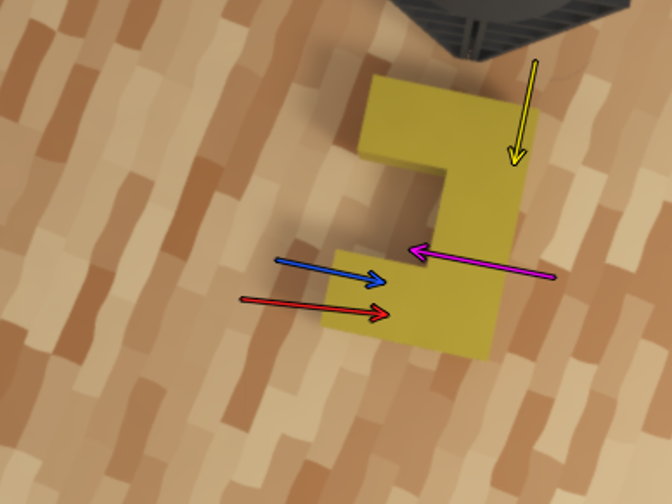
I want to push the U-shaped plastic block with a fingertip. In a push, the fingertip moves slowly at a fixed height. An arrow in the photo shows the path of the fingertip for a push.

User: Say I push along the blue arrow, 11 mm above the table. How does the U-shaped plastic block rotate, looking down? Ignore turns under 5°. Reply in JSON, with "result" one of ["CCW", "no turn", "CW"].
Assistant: {"result": "CCW"}
